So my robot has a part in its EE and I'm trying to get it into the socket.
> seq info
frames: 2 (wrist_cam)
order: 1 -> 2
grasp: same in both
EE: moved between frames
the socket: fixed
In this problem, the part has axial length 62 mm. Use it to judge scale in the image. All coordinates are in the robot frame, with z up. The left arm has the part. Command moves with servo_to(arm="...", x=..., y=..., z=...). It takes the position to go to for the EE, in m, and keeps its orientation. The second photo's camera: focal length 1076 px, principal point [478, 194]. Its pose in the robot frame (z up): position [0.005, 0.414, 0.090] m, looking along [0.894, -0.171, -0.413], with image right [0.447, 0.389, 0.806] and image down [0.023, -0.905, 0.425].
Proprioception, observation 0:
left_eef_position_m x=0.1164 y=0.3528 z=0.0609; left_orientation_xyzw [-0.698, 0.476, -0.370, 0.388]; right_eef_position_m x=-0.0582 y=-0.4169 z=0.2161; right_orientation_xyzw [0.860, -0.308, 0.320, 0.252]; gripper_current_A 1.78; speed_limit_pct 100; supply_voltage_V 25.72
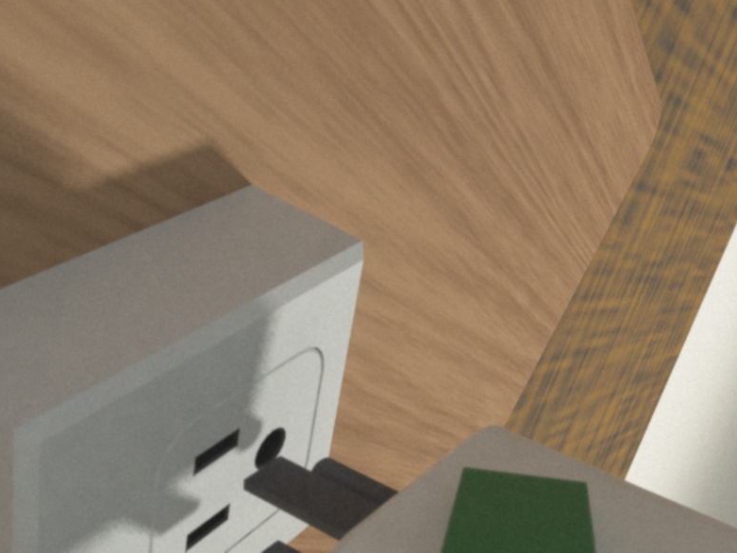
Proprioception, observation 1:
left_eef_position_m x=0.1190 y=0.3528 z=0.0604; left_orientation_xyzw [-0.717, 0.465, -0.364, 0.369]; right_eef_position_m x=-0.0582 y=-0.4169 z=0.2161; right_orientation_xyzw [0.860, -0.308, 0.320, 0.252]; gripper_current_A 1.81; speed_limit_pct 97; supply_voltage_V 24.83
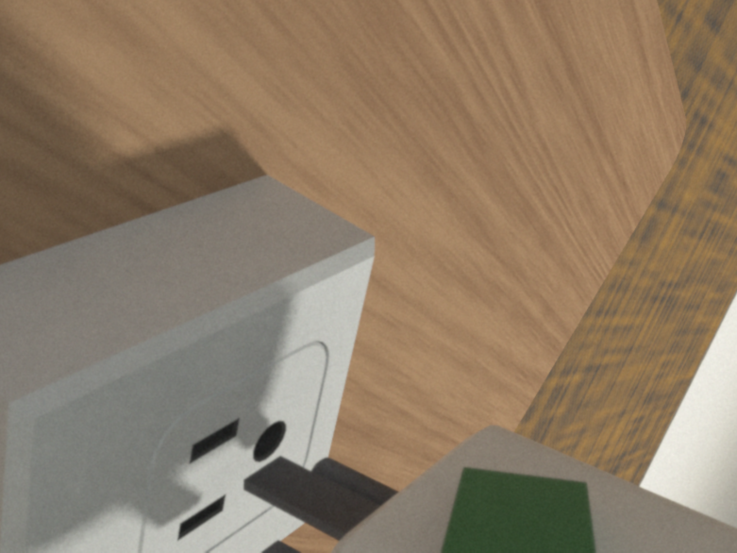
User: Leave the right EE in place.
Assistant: servo_to(arm="right", x=-0.0582, y=-0.4169, z=0.2161)
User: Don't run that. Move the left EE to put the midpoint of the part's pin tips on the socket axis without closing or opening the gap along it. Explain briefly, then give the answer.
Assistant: Now at x=0.1190 y=0.3528 z=0.0604
Move by x=-0.0012 y=0.0003 z=0.0000
x: 0.1190 - 0.0012 = 0.1178
y: 0.3528 + 0.0003 = 0.3531
z: 0.0604 + 0.0000 = 0.0604
So: servo_to(arm="left", x=0.1178, y=0.3531, z=0.0604)
